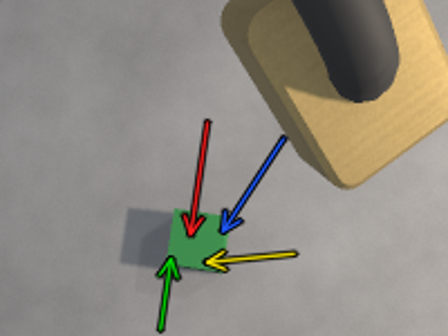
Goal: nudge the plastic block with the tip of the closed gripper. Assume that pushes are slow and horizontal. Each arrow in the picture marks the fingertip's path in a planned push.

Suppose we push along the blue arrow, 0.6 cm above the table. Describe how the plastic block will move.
It slides, and turns clockwise by about 30° (seen from above).

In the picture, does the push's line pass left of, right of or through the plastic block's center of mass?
Right of it

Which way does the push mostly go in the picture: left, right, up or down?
down

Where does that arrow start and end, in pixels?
From (283, 138) to (223, 231)
